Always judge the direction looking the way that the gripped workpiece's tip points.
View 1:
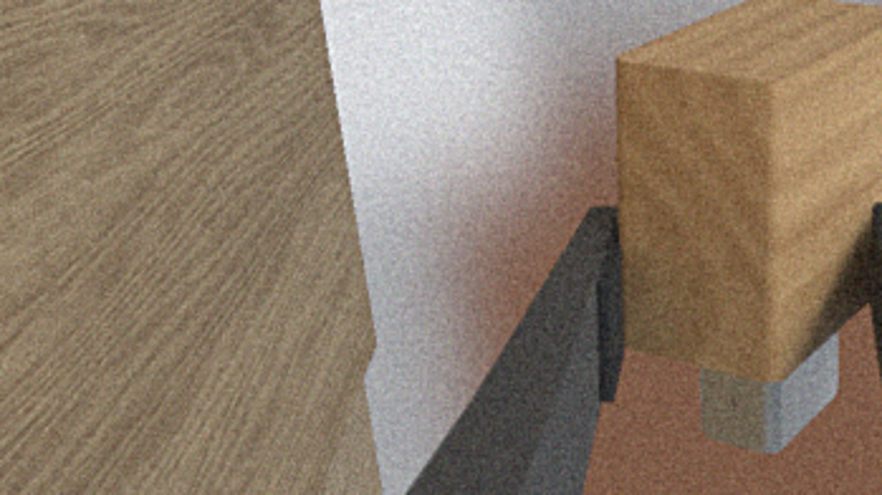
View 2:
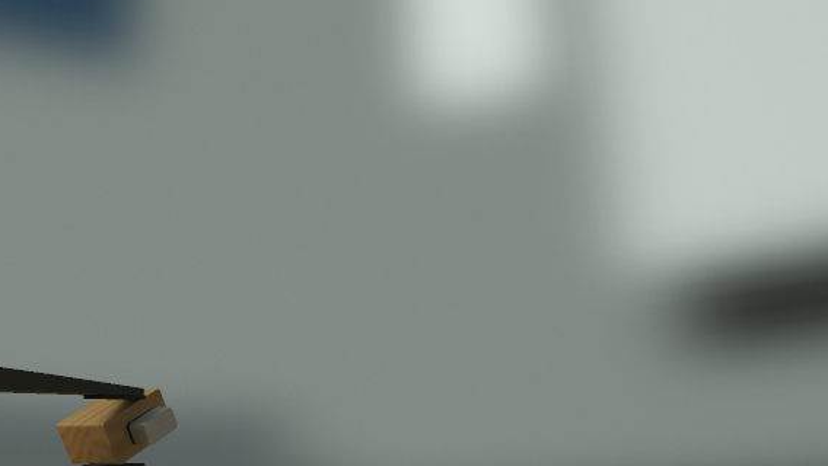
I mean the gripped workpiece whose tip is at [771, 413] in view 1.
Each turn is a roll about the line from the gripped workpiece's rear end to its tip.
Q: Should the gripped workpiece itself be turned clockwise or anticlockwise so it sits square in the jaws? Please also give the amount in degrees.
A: Anticlockwise, 27 deg
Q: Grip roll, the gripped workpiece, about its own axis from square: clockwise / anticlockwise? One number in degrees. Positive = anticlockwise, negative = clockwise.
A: -27
